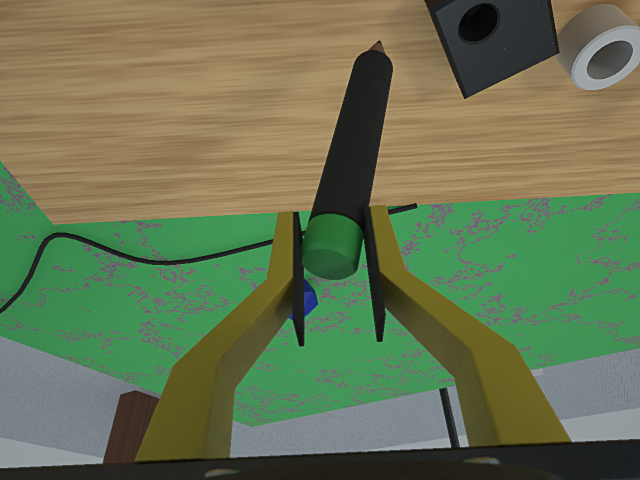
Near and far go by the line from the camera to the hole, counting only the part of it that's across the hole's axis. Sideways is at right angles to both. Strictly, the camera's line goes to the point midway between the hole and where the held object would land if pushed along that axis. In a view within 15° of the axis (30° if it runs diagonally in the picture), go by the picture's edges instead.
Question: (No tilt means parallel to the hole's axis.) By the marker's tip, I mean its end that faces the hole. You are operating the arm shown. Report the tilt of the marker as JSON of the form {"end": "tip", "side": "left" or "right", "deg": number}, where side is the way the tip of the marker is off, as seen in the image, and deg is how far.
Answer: {"end": "tip", "side": "right", "deg": 12}

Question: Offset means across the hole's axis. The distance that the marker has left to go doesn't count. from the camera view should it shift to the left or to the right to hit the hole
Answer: to the right
